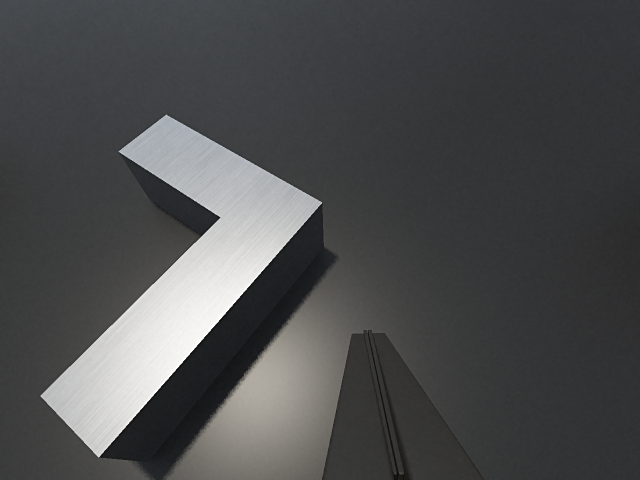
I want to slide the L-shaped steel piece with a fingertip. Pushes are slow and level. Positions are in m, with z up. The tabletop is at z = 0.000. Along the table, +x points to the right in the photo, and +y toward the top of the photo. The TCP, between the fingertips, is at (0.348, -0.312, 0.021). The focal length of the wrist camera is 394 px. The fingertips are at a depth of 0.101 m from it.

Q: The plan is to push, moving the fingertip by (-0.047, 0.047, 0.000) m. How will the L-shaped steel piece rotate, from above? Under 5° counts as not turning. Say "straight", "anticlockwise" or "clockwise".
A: anticlockwise

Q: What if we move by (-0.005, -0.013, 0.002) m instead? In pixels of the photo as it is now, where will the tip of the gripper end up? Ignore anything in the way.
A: (349, 411)

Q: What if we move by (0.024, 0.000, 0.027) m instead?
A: (497, 323)

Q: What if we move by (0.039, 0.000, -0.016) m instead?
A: (496, 372)
